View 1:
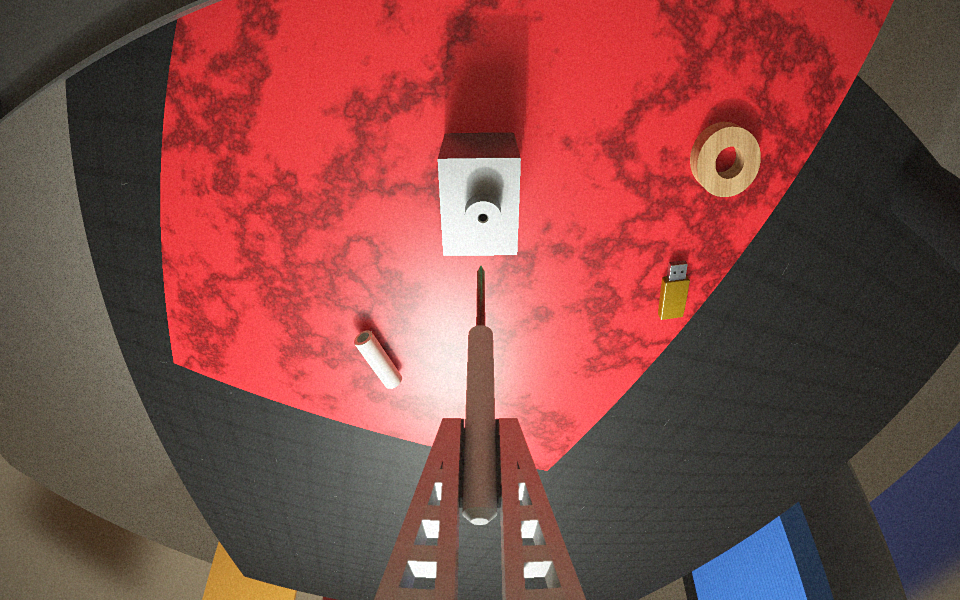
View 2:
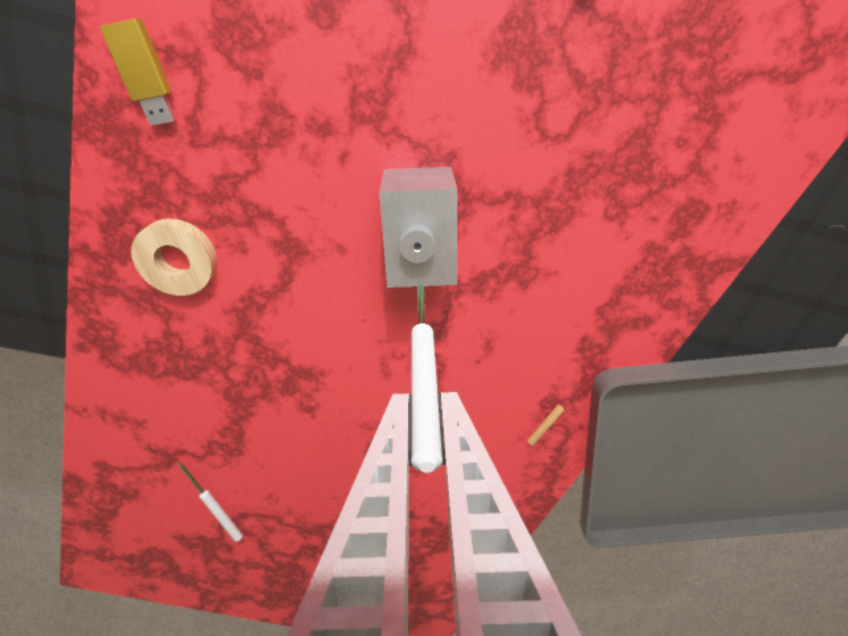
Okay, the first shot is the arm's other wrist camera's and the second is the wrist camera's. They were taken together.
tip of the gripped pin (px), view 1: [481, 265]
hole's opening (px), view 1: [483, 218]
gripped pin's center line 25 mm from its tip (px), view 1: [480, 308]
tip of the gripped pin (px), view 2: [420, 283]
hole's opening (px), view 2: [417, 247]
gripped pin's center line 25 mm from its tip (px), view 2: [421, 314]
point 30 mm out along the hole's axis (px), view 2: [417, 274]
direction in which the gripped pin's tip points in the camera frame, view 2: [-0.02, -0.51, 0.86]
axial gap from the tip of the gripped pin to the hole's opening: 0.0383 m
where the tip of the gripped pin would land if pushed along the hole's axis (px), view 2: [419, 247]
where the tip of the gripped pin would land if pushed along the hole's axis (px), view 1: [480, 218]
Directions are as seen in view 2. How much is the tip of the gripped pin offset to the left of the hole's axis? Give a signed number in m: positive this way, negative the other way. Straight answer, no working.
-0.0010
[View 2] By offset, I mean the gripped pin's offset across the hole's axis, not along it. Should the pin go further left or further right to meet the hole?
left
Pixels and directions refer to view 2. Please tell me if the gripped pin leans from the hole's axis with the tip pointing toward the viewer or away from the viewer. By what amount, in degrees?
0°
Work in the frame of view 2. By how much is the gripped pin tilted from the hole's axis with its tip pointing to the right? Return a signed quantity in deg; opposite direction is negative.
0
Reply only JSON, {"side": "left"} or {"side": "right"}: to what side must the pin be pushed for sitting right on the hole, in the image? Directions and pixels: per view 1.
{"side": "right"}
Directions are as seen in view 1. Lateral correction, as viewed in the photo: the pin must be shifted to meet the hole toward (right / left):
Right
